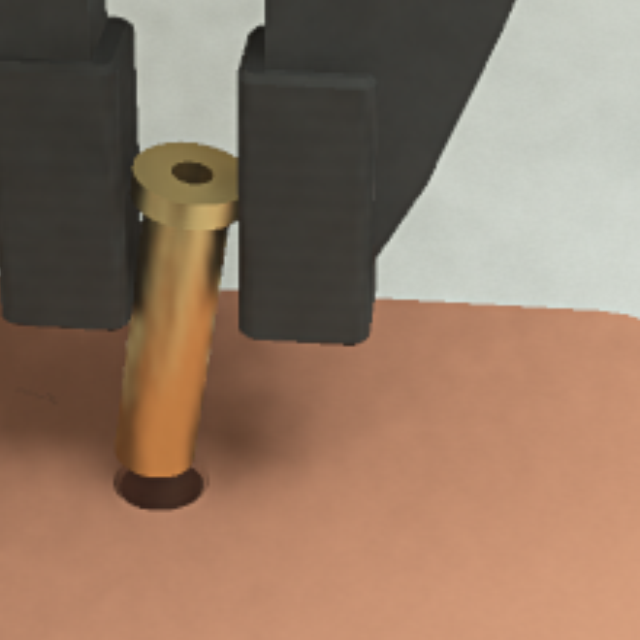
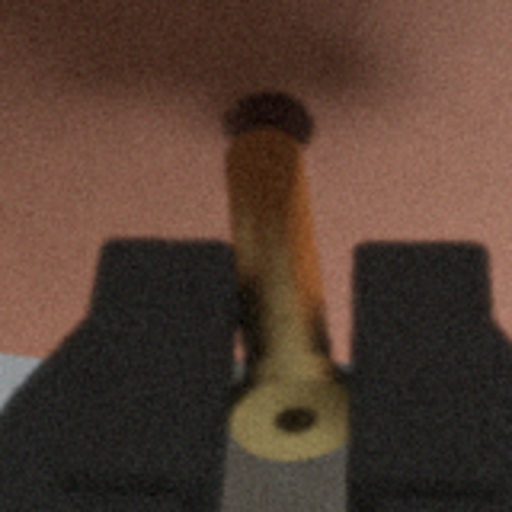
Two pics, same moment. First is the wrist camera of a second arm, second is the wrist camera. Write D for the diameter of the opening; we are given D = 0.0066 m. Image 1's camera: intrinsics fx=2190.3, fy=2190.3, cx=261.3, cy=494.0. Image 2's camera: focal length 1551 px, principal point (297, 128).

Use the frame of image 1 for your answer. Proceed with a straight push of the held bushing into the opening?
No. Swing the held bushing's rear end 8° to the left and 2° away from the viewer, pivoting on its tip. Then push it straight in.
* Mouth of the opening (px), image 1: (161, 481)
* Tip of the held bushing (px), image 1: (154, 452)
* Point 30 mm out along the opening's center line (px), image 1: (147, 138)
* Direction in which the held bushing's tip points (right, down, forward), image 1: [-0.14, 0.77, 0.63]
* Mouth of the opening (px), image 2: (270, 127)
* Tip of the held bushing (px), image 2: (263, 159)
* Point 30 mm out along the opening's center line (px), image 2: (243, 439)
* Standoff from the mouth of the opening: 3.2 mm
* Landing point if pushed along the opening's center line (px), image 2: (266, 132)
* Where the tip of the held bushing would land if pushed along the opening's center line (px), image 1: (155, 484)
